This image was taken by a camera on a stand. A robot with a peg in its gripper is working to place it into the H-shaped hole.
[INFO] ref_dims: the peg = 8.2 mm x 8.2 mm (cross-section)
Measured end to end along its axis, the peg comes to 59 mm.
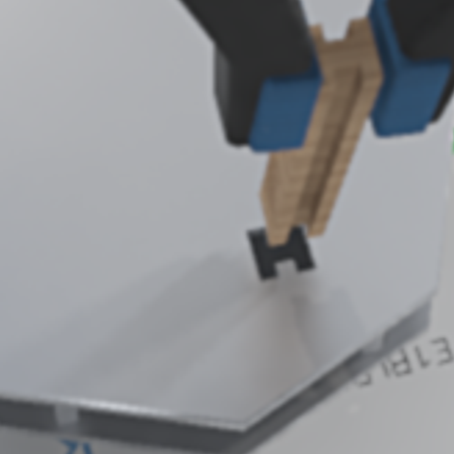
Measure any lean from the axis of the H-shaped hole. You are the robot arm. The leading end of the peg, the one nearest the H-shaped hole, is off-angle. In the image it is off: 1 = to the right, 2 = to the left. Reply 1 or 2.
2
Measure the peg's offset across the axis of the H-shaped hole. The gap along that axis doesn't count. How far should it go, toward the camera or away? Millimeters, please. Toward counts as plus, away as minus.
+1 mm
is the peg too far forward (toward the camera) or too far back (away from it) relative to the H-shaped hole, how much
too far back, 1 mm
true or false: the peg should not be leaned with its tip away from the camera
true
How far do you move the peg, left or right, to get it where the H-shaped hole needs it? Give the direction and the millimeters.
1 mm left
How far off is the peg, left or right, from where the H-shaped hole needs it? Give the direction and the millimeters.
1 mm right
